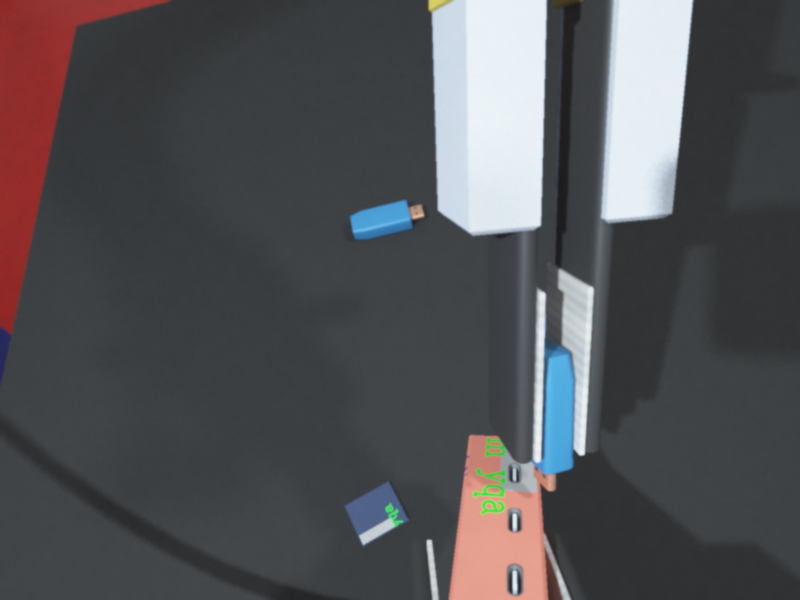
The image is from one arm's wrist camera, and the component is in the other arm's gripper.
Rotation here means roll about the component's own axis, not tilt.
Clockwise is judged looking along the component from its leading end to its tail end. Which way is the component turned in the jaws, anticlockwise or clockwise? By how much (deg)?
clockwise, 8°
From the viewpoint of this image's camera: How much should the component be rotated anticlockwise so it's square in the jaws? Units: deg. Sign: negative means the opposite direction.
-8
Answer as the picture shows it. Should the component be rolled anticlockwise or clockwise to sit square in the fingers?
clockwise
